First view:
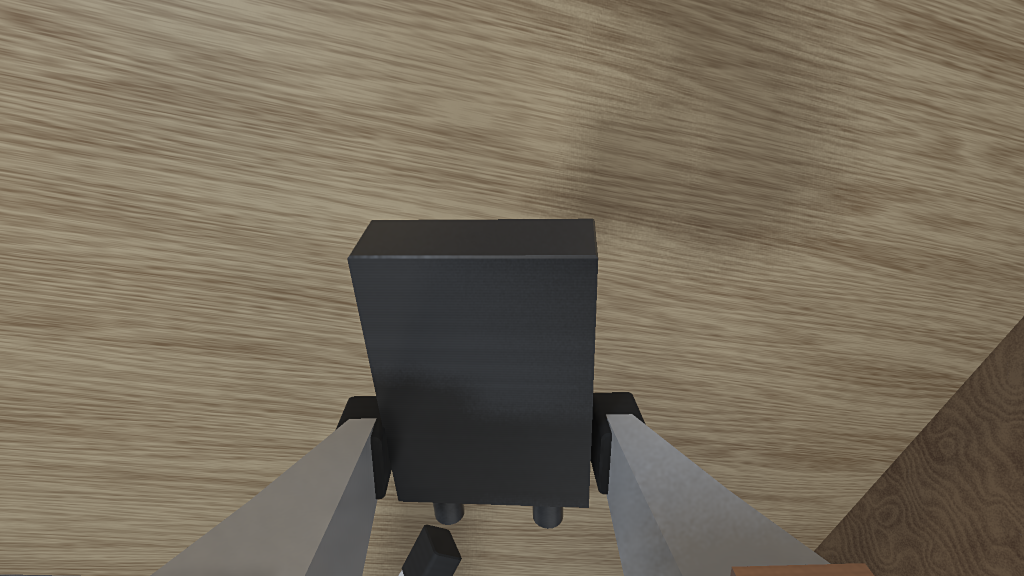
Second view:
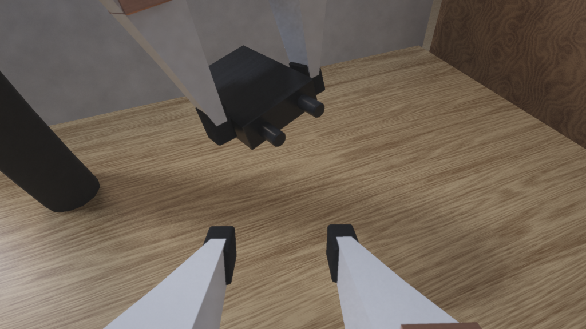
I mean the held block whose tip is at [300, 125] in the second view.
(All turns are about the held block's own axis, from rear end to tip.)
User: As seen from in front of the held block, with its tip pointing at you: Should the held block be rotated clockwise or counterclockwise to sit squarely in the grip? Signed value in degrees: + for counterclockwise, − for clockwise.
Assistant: -6
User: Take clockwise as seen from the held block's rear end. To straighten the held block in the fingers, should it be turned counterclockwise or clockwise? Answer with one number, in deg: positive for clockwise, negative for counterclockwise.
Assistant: -6
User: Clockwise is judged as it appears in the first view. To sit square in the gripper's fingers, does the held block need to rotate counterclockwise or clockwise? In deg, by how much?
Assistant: 6 deg counterclockwise
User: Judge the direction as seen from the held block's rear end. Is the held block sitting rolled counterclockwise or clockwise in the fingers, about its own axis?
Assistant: Clockwise
